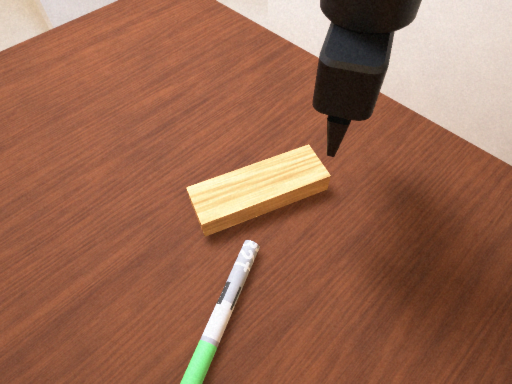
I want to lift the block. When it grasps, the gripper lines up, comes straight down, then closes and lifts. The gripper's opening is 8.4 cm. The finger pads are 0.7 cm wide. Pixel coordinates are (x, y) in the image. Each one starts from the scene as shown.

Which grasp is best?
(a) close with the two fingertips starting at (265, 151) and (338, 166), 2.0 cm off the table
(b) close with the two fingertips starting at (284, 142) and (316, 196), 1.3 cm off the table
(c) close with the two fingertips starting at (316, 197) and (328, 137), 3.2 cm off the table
(b)

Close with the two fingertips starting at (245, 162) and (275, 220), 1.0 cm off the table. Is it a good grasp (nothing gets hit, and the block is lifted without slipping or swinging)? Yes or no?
Yes

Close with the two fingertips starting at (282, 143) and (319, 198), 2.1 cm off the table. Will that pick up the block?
Yes.

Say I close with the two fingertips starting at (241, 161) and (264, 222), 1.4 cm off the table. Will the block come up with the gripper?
Yes.

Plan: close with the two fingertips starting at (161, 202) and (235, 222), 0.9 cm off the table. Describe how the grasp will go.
A finger hits the block on the way in.

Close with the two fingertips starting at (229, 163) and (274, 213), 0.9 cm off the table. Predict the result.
It's held firmly, and lifts cleanly.

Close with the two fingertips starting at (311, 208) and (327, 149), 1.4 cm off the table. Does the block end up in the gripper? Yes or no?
No

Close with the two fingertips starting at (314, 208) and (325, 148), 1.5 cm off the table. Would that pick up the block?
No.

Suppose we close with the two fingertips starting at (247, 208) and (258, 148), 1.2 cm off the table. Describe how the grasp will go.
A finger hits the block on the way in.

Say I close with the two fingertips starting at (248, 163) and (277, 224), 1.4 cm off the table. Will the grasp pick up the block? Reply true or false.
true
